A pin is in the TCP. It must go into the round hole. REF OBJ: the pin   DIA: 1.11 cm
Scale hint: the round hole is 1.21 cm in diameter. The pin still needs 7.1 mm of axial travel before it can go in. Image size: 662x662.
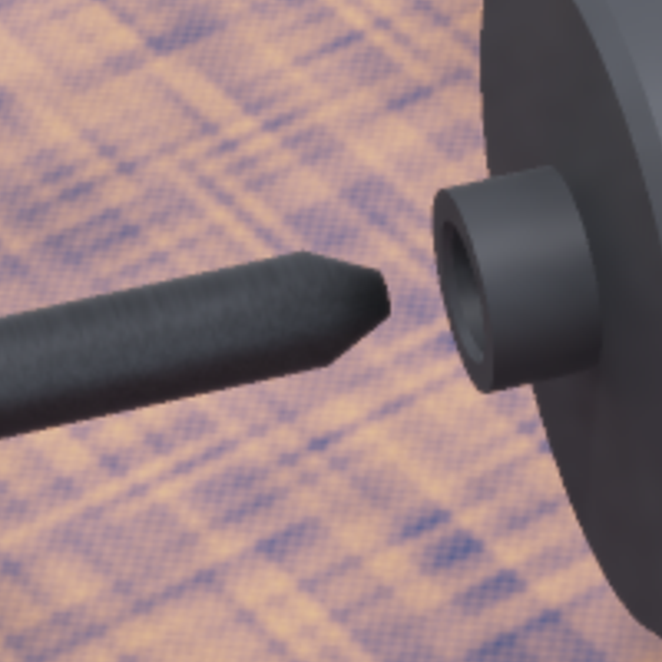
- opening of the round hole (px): [462, 291]
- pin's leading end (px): [383, 293]
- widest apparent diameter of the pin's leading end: 49 px
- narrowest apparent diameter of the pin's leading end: 9 px
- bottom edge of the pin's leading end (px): [388, 317]
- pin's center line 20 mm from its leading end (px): [177, 339]
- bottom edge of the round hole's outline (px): [476, 354]
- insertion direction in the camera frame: [0.96, -0.21, 0.18]
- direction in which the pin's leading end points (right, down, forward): [0.96, -0.21, 0.18]
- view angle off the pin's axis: 78.9°
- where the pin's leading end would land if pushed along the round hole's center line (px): [456, 277]
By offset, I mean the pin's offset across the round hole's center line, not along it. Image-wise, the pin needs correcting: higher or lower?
Lower
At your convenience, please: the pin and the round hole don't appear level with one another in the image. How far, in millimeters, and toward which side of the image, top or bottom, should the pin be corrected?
Toward the bottom, 1.4 mm
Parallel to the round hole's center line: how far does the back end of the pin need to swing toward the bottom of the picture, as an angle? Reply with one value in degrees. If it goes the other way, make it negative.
0.0
